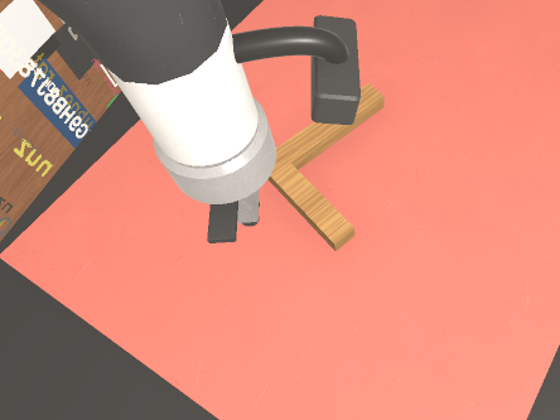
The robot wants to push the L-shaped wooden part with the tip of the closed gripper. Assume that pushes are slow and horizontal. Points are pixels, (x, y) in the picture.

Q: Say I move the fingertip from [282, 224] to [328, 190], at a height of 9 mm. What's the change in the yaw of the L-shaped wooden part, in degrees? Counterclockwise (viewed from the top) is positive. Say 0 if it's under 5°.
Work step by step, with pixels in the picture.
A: In the picture, it goes mostly right.
The center of mass is at [319, 160].
The push's line passes below the center of mass.
Pushing right, below the center of mass, turns it counterclockwise.
Answer: 16
